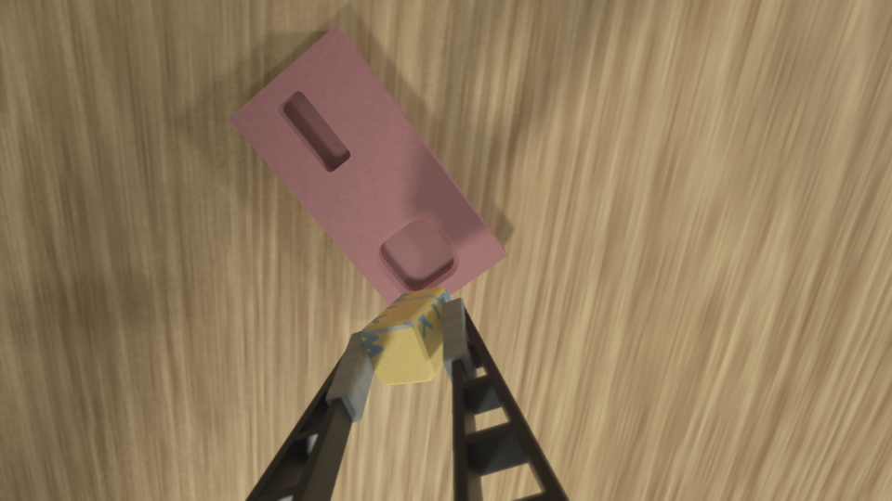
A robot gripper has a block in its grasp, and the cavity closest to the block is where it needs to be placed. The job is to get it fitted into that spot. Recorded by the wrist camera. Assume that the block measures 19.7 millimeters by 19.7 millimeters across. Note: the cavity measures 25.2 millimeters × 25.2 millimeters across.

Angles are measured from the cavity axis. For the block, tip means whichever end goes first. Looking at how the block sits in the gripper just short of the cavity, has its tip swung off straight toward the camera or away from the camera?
Its tip has swung 4.9° toward the camera.
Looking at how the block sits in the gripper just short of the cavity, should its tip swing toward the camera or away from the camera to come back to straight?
Its tip should swing 4.9° away from the camera.
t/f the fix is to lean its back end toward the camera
true
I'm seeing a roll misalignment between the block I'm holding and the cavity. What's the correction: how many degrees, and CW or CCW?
16.7° CCW
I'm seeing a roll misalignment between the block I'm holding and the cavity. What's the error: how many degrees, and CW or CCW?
16.7° CW
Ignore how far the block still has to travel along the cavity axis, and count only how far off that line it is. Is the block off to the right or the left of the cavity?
It's off to the right.
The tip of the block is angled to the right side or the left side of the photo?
It is angled to the right side.
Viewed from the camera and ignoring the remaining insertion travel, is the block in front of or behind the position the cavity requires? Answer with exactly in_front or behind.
behind
